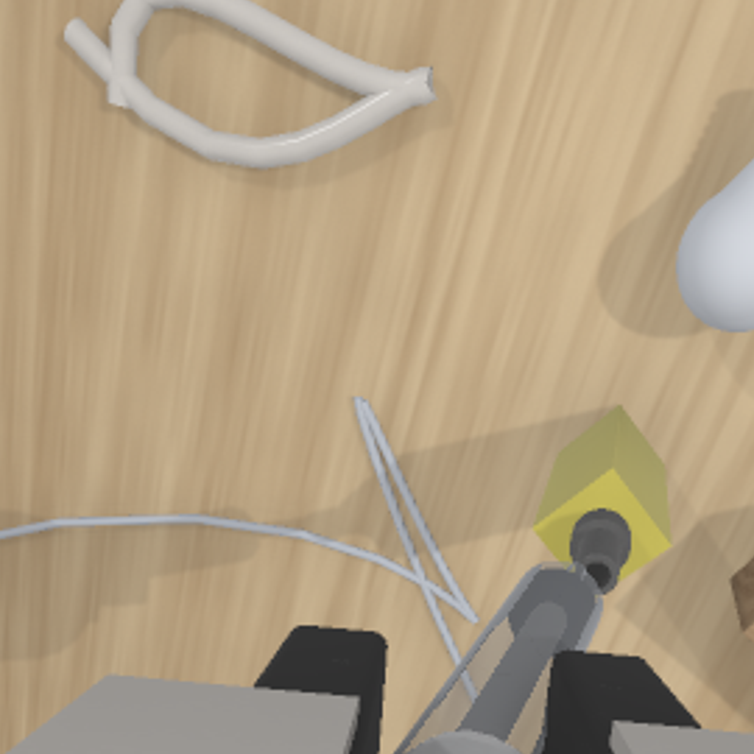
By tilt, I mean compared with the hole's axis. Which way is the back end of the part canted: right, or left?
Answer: It's canted left.
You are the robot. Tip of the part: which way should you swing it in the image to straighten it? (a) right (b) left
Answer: b
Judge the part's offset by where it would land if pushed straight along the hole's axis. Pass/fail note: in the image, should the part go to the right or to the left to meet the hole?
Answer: To the right
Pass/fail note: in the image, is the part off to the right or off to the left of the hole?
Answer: Off to the left
